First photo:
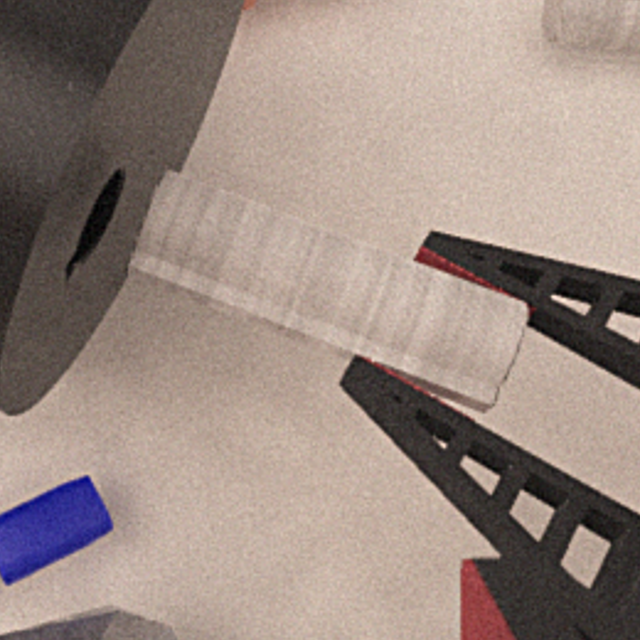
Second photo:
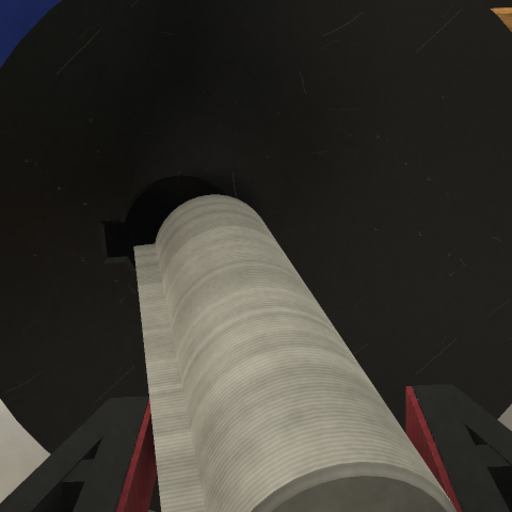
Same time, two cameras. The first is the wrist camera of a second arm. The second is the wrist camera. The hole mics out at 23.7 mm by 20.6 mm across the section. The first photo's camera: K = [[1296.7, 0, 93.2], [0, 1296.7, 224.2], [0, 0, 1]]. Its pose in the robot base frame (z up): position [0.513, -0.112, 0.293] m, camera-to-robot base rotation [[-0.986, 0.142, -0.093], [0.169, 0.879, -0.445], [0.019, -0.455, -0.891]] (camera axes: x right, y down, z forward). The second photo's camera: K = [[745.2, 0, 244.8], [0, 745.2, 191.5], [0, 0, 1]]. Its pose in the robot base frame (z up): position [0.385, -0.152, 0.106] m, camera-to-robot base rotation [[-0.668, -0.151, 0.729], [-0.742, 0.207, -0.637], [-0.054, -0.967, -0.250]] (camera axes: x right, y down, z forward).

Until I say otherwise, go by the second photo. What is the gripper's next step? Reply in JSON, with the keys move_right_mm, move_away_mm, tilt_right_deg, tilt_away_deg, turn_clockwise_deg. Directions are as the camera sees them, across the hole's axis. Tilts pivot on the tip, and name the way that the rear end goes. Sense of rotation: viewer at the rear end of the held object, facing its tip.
{"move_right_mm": -5.2, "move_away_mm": 0.1, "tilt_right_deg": -6, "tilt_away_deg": -1, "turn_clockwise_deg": 1}
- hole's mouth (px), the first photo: (100, 217)
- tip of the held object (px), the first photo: (148, 214)
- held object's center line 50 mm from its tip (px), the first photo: (390, 306)
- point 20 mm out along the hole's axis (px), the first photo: (191, 261)
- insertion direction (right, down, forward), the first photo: [-0.88, -0.42, 0.20]
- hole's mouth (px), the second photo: (181, 236)
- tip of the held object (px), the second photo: (212, 249)
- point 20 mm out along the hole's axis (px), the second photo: (180, 276)
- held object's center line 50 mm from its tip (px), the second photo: (277, 411)
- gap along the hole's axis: 8.2 mm
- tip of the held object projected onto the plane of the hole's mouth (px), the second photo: (210, 234)
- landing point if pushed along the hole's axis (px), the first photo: (112, 197)
